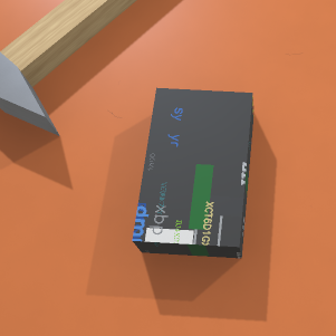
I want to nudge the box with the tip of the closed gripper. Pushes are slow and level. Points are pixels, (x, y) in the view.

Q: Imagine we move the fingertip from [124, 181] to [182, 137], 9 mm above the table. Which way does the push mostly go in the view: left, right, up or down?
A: right

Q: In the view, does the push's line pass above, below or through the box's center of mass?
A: Above it

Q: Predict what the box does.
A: It slides, and turns clockwise by about 25° (seen from above).
